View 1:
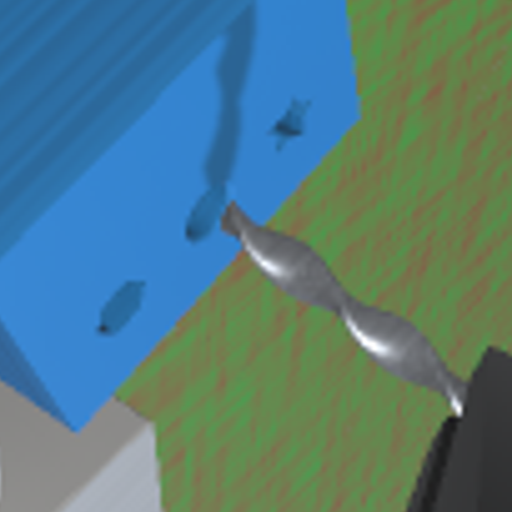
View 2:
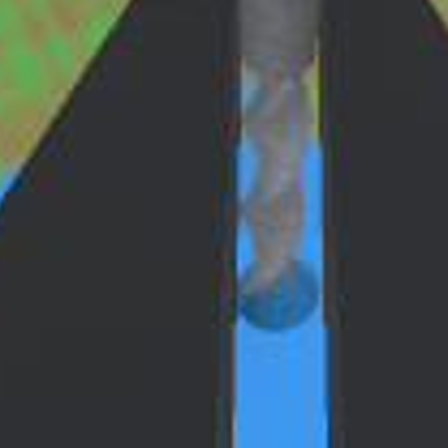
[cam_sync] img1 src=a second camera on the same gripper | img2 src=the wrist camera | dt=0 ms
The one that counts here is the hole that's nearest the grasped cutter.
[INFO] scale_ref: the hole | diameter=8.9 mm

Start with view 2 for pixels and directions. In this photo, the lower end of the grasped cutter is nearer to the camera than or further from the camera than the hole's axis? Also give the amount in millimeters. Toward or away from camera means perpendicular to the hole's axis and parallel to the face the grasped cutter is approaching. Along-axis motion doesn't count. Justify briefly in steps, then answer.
View 2: leading end at (267, 275), hole at (275, 290)
View 1: leading end at (228, 217), hole at (209, 212)
Let g be the gap along the axis, d the offset away from view 2's camera, and s the offset to the right in view 2
s ≈ -0.6 mm
In view 2 it looks 1.7 mm out along the axis: 0.42 g + 0.91 d = 1.7
In view 1 it looks 2.5 mm out along the axis: 0.9 g + 0.35 d + 0.26 s = 2.5
Solving: g = 2.7 mm, d = 0.6 mm
Answer: further, 0.6 mm
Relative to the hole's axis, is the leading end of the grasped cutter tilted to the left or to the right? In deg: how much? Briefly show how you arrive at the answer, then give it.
Leading end at (267, 275)
50 mm back along its center line: (279, 18)
If it were straight, that would be at (223, 32)
The difference has a component of 57.3 px to the right
At about 11.26 px/mm, that's 57.3 / 11.26 = 5.1 mm
Its tail end leans asin(5.1 / 50) = 6° that way, so its leading end points to the left
Answer: left, 6°
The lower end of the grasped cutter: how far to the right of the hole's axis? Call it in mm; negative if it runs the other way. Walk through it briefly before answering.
Leading end at (267, 275), hole at (275, 290)
Gap along the axis ≈ 2.7 mm
Pushed straight in, it lands at (269, 286)
Its miss has a component of 5.5 px to the left
Scale that way ≈ 9.28 px/mm
Offset = 5.5 / 9.28 = 0.6 mm
Answer: -0.6
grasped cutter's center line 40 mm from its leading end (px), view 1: (458, 392)
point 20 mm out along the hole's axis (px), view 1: (325, 286)
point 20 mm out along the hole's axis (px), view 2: (260, 205)
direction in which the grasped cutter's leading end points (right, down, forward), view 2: [-0.03, 0.65, 0.76]
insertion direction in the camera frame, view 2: [0.07, 0.62, 0.78]
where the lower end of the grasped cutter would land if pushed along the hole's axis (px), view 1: (213, 207)
